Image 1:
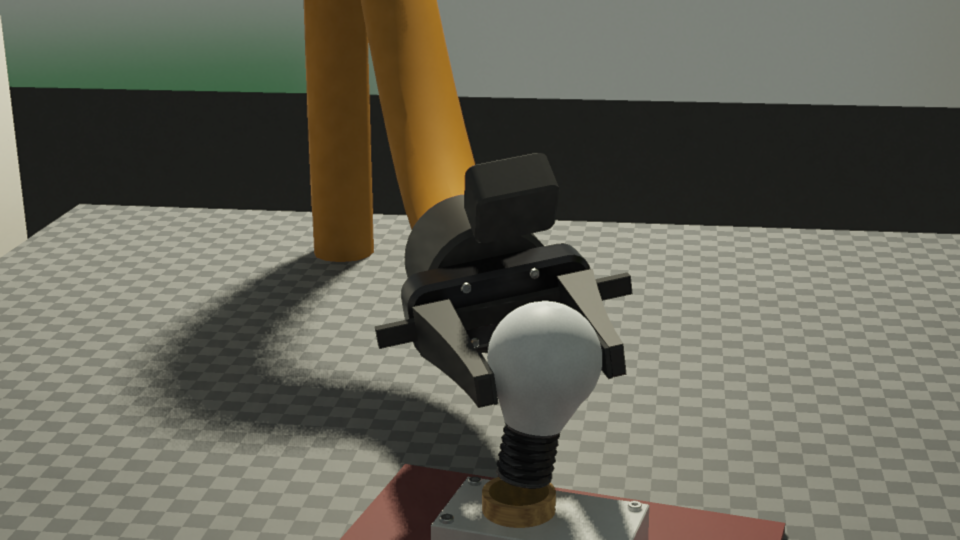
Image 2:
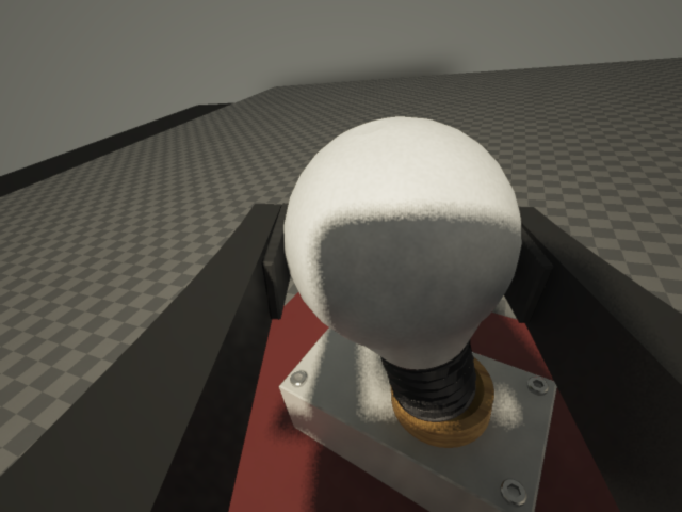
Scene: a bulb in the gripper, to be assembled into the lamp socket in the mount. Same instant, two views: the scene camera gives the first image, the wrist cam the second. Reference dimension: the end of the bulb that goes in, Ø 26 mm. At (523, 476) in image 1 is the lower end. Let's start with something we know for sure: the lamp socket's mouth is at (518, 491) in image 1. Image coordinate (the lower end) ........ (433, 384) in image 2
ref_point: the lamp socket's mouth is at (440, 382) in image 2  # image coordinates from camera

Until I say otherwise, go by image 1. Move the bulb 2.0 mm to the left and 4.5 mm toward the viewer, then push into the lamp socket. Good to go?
No. Swing the bulb's tail end 9 degrees to the left and 3 degrees toward the viewer, pivoting on its lower end. Then make that move, and slide it straight in.
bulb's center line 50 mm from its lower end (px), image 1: (542, 372)
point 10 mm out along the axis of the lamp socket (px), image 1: (518, 470)
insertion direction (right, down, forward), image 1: [0.01, 0.95, 0.33]
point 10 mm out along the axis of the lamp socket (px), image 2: (441, 362)
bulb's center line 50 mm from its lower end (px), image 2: (402, 259)
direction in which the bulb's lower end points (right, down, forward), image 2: [0.29, 0.79, 0.54]
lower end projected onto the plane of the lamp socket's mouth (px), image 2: (433, 393)
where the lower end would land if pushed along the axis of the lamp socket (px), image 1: (523, 486)

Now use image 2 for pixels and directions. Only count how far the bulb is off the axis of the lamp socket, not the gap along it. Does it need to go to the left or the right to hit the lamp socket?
right

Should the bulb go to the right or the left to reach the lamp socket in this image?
The right

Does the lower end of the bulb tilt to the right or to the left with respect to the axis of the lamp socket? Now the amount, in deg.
right, 9 degrees

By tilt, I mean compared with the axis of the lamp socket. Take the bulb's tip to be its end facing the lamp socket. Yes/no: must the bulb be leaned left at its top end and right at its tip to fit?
no
